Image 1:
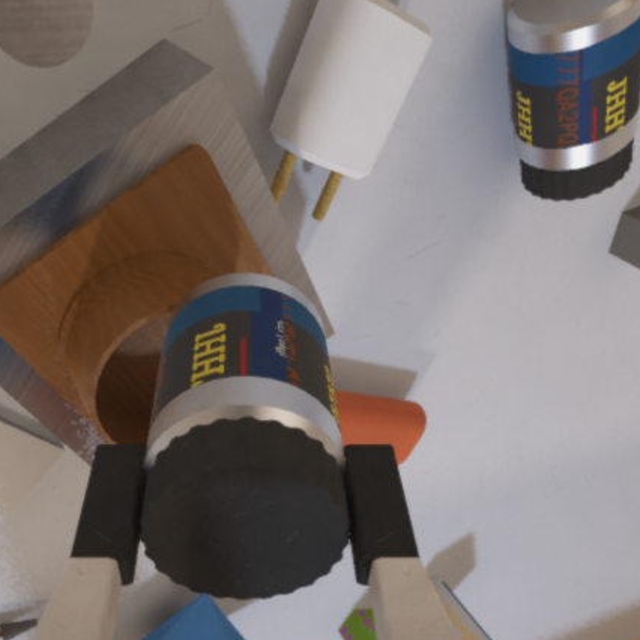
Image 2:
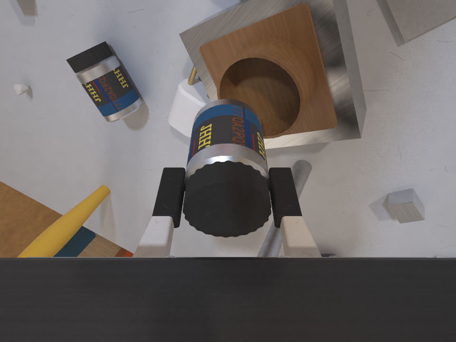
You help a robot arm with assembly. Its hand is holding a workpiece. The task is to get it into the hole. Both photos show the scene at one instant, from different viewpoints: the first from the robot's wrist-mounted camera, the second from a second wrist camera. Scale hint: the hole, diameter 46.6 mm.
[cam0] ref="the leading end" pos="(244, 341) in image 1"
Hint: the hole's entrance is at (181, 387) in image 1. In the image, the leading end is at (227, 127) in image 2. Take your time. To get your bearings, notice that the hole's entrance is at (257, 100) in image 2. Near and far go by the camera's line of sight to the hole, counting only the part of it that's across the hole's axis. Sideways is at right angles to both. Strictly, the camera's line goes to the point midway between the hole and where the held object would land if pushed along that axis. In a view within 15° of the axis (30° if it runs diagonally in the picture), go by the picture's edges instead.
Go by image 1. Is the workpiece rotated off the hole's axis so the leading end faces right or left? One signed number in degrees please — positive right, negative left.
22
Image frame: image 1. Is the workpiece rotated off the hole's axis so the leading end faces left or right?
right
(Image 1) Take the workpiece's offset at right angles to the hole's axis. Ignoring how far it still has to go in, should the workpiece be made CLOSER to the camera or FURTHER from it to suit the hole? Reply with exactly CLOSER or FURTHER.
FURTHER
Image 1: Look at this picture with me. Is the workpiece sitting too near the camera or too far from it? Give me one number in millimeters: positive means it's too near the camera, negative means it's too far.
+7.9 mm
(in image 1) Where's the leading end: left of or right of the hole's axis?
right
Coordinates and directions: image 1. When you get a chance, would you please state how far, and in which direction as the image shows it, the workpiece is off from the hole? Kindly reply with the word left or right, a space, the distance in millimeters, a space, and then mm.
right 20.0 mm
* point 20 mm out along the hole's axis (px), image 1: (210, 433)
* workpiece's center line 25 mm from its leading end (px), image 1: (244, 406)
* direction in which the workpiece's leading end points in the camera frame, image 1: [0.00, -0.69, 0.73]
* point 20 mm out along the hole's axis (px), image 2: (243, 119)
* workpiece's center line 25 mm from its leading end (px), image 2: (227, 155)
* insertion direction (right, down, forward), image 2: [0.42, -0.63, 0.65]
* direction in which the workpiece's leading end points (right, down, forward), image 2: [0.00, -0.69, 0.73]
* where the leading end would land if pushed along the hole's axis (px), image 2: (233, 119)
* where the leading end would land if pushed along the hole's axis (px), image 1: (229, 323)
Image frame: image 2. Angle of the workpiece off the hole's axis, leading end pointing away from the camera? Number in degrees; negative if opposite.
13
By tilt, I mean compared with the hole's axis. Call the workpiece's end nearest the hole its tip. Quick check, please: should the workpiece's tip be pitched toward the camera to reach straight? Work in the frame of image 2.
Yes
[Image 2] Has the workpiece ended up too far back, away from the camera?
Yes
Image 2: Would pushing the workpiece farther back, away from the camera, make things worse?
Yes
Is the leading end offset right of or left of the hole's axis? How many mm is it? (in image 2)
4.3 mm left
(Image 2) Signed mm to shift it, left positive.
-4.3 mm
